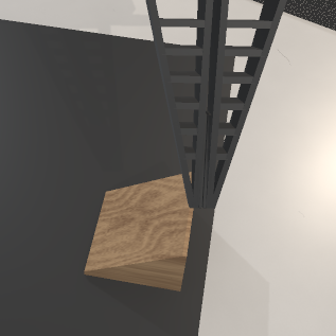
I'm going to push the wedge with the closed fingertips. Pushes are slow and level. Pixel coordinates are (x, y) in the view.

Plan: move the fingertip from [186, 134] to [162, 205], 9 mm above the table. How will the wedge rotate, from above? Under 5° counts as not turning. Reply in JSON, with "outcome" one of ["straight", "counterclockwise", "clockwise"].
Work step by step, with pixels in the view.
In the view, it goes mostly down.
The center of mass is at [154, 230].
The push's line passes through the center of mass.
Pushing down, through the center of mass, slides it with almost no turn.
Answer: {"outcome": "straight"}
